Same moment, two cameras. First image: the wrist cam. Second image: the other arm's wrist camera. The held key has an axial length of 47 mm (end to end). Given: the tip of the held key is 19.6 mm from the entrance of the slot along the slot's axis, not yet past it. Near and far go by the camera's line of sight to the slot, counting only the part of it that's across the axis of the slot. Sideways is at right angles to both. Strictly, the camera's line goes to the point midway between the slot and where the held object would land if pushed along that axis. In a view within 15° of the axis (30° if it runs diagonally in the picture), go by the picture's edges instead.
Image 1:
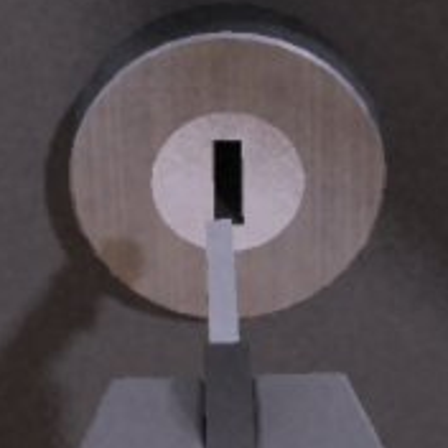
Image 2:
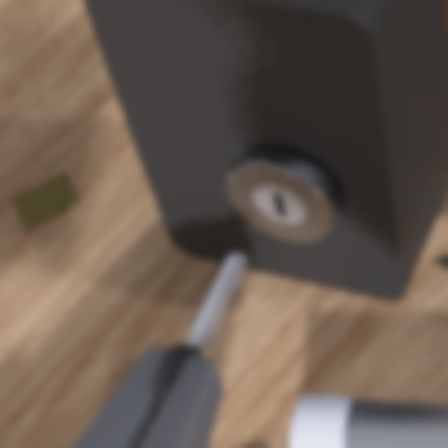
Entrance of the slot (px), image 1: (228, 182)
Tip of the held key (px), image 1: (218, 247)
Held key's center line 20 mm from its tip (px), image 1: (224, 364)
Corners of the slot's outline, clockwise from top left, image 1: (211, 140), (242, 139), (243, 224), (214, 225)
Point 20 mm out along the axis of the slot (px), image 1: (231, 283)
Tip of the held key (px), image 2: (241, 257)
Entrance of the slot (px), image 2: (279, 204)
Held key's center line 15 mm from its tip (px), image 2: (216, 308)
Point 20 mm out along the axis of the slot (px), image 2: (247, 267)
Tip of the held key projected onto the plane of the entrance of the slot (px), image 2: (273, 195)
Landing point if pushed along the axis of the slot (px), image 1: (216, 150)
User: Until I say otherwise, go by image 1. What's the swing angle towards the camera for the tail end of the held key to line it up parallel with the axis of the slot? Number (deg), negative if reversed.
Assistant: 0
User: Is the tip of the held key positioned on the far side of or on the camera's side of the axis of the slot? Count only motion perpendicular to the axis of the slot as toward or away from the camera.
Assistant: Camera's side
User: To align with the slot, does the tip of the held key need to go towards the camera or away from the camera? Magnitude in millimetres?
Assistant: 3.2 mm away
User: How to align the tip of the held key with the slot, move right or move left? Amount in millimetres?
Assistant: 1.0 mm right
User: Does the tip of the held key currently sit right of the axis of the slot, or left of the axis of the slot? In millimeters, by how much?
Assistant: 1.0 mm left
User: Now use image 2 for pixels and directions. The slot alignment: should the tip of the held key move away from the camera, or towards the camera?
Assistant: Away
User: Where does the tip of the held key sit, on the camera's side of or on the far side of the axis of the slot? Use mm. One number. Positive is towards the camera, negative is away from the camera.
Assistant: 2.5
